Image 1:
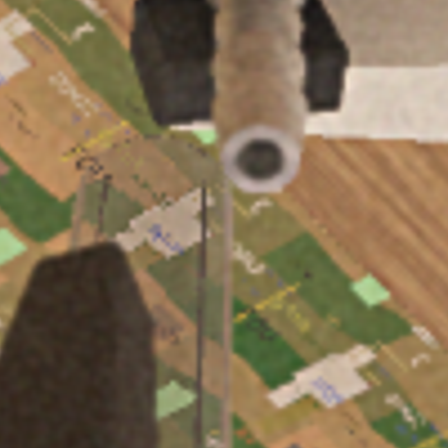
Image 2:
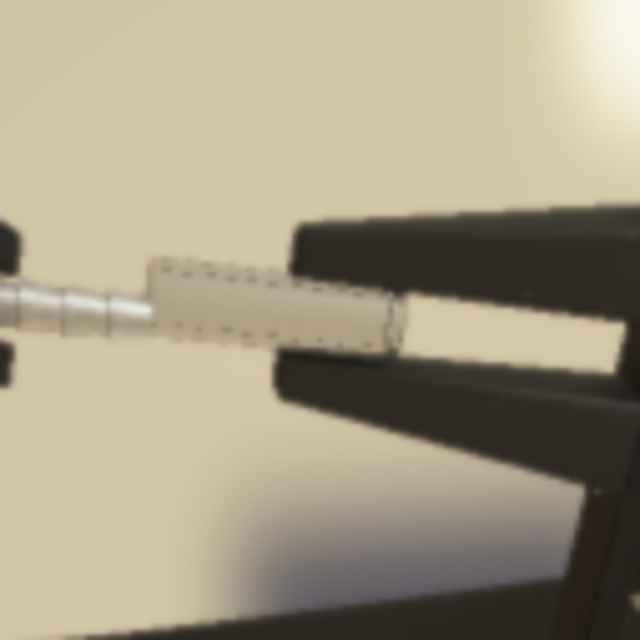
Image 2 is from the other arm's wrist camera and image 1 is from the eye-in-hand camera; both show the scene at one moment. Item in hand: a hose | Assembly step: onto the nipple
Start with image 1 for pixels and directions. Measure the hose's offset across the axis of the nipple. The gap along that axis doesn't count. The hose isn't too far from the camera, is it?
Yes, it is.
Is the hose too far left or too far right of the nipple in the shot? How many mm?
Left, 6.9 mm
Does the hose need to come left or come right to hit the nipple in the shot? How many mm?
Right, 6.9 mm
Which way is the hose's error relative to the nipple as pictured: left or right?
Left
